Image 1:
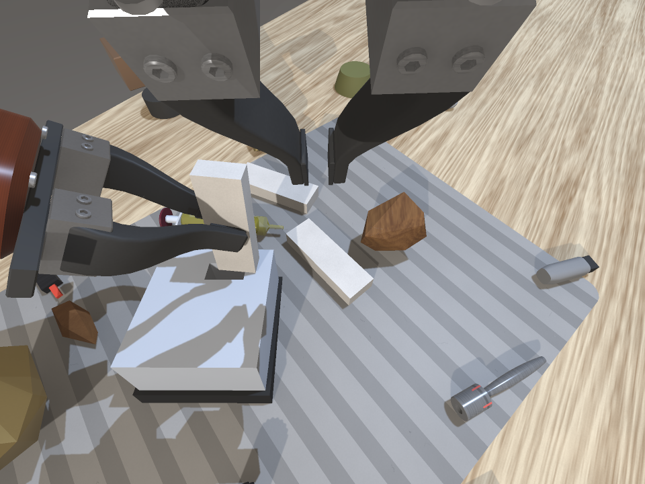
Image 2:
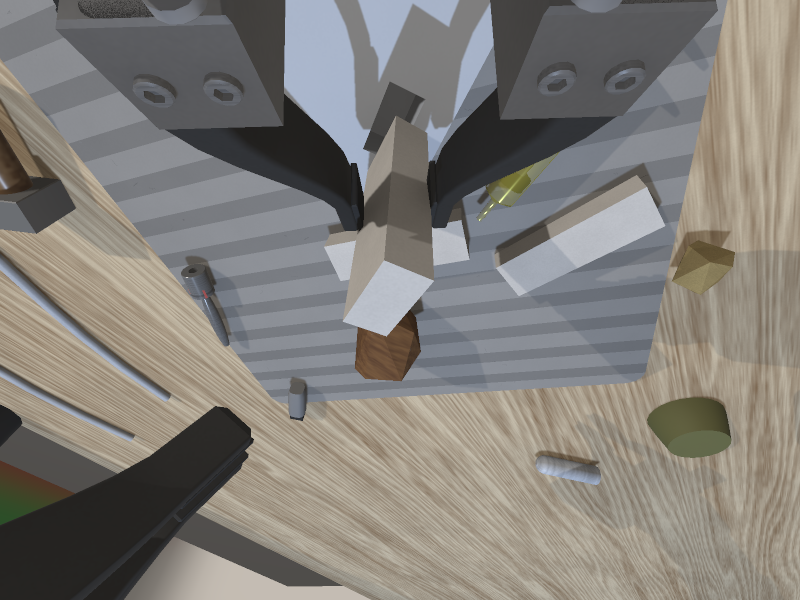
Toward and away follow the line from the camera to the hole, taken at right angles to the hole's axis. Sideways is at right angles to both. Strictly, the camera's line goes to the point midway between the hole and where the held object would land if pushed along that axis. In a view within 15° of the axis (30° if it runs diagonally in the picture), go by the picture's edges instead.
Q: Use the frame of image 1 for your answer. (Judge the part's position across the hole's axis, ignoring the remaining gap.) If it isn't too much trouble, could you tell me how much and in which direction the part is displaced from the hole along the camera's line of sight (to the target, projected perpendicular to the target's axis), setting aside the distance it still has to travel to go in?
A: 1.0 mm away from the camera

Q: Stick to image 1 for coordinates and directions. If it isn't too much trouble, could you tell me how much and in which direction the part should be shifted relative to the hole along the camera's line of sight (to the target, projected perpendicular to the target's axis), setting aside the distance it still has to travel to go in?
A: 1.0 mm toward the camera

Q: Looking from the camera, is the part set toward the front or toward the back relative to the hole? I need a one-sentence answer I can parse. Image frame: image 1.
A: It is set toward the back.

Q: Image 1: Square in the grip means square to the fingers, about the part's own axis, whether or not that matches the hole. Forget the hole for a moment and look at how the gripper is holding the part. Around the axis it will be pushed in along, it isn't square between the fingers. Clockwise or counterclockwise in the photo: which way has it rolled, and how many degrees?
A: clockwise, 29 degrees

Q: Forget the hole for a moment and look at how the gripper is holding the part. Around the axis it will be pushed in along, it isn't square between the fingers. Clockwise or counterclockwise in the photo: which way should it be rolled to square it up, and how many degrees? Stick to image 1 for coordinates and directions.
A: counterclockwise, 29 degrees

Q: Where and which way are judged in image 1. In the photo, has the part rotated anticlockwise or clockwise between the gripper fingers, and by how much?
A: It has rotated 29° clockwise between the fingers.

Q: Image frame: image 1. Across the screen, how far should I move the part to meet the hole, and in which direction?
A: 8.9 mm to the left

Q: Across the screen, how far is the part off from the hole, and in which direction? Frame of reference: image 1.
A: 8.9 mm to the right

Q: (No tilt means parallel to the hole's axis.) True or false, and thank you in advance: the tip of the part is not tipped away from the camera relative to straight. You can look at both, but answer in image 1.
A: False

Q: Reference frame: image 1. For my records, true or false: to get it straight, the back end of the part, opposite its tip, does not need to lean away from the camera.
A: False

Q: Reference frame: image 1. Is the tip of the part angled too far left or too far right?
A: Too far left

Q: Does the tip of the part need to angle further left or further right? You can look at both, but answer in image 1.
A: Further right

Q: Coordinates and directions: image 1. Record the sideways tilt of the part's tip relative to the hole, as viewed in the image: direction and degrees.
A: Left, 3°

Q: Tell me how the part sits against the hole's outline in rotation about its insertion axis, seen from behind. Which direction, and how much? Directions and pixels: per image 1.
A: Clockwise, 3 degrees
